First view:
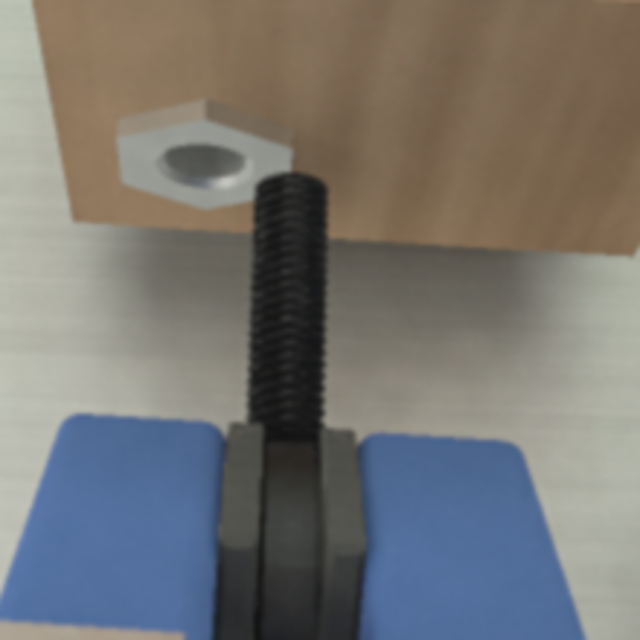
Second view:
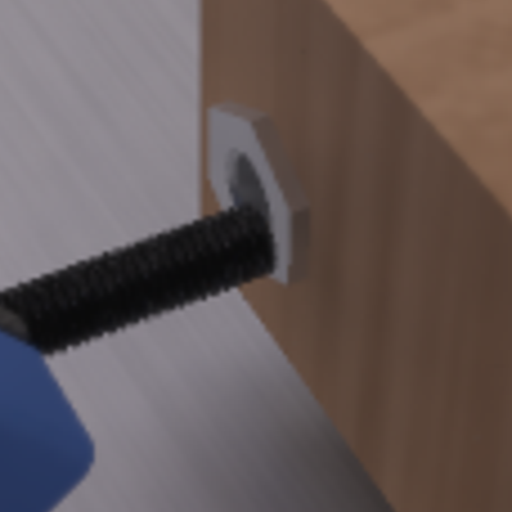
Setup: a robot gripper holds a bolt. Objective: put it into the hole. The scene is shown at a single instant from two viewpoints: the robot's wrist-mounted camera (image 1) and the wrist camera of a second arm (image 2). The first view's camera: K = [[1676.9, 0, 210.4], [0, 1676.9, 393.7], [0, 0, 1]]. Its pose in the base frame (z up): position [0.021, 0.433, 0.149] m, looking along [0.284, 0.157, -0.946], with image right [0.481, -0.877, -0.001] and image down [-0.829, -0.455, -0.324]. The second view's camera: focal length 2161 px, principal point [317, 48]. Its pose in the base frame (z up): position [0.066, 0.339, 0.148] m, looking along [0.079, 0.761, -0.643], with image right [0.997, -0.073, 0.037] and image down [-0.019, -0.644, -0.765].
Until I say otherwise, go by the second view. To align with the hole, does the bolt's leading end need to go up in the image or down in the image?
Up
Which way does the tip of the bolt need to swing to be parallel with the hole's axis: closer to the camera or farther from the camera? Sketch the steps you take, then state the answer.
If it were straight, the bolt would be seen about 70° from end-on
It's seen about 68° from end-on
Its back end leans 70 - 68 = 2° closer to the camera, so its tip points farther from the camera
=> Closer
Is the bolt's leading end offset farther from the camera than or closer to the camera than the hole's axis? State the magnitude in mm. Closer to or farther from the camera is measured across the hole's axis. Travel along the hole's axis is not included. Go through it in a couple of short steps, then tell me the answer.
The second view: tip at [259, 237], hole at [248, 195]
The first view: tip at [291, 188], hole at [204, 167]
Let g be the gap along the axis, d the offset away from the second view's camera, and s the offset downward in the second view
s ≈ 3.4 mm
In the second view it looks 0.3 mm out along the axis: 0.94 g + 0.34 d = 0.3
In the first view it looks 6.8 mm across the axis (right is positive): -0.64 d + 0.77 s = 6.8
Solving: g = 2.7 mm, d = -6.5 mm
=> Closer, 6.5 mm
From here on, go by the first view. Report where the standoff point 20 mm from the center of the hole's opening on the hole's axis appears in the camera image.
[186, 404]
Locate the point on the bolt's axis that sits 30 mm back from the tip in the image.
[281, 563]
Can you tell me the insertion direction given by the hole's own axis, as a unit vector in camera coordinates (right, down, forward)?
[0.07, -0.94, 0.32]
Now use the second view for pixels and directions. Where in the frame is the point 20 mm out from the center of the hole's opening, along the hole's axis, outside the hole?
[14, 278]
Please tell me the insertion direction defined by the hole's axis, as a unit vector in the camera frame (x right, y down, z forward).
[0.87, -0.29, 0.39]
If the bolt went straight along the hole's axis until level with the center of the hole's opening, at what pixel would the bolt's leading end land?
[290, 226]
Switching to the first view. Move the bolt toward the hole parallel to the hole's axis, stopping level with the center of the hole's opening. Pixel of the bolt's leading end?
[293, 156]
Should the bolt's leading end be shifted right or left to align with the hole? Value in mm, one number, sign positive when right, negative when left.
-6.9
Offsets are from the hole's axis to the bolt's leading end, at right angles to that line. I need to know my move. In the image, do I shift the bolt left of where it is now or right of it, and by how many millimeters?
Left of it, 6.9 mm
